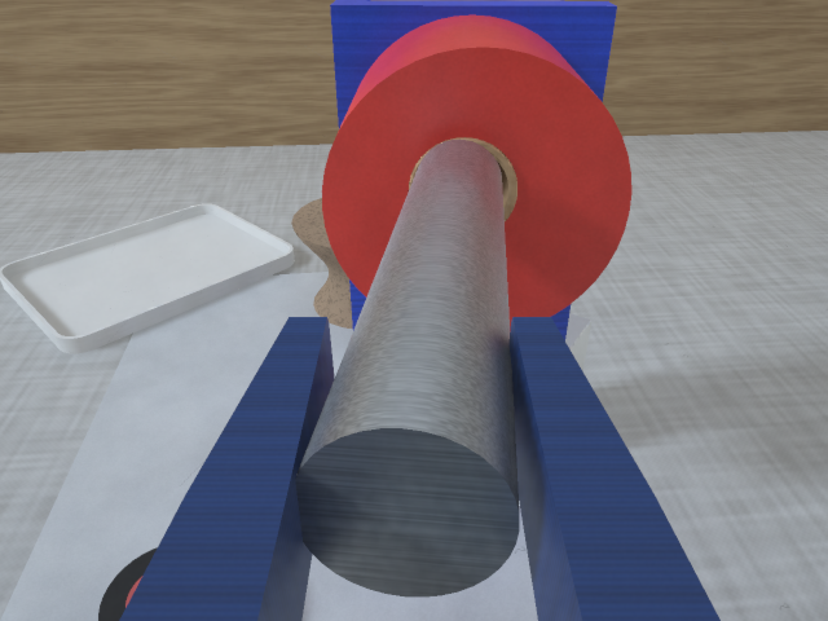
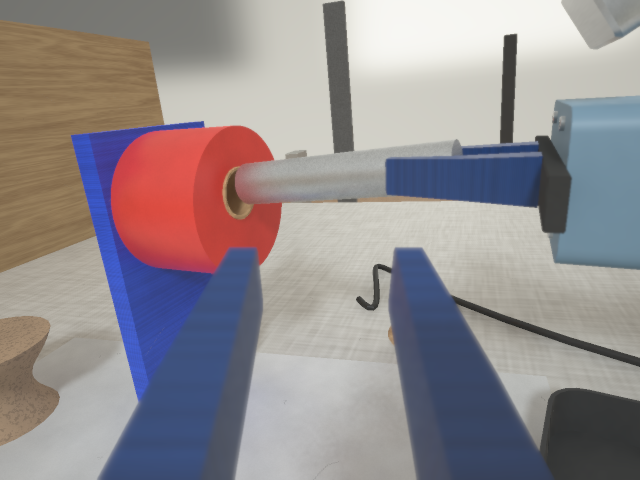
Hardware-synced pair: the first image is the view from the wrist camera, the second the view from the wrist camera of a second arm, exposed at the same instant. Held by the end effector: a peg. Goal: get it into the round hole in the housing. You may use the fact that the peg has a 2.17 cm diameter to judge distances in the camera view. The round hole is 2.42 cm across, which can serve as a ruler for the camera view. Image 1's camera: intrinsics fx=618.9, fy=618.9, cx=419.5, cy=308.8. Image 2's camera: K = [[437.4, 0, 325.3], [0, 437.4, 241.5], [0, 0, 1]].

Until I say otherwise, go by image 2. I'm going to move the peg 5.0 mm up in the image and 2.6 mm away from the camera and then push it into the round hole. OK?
No. That move goes the wrong way. Swing the peg's rear end 4 deg down in the image and 5 deg away from the camera, pivoting on its tip. Shift the peg 5.0 mm down in the image and 2.6 mm away from the camera. Then guide it straight in.
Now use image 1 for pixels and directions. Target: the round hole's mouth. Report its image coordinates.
(463, 193)
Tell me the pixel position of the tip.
(458, 183)
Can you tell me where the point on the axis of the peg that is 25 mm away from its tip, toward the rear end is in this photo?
(453, 216)
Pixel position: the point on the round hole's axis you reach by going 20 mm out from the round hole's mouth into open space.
(465, 224)
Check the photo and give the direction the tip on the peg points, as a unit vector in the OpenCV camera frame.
[0.10, -0.47, 0.88]
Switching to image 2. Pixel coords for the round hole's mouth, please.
(240, 193)
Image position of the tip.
(248, 184)
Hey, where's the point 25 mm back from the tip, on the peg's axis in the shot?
(286, 180)
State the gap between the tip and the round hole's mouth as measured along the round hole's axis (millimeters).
7.0
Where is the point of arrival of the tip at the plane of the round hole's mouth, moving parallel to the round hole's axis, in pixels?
(237, 184)
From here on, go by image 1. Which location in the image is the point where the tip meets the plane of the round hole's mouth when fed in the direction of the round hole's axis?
(457, 173)
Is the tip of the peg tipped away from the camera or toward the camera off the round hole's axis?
away
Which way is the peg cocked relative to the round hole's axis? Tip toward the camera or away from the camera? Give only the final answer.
away
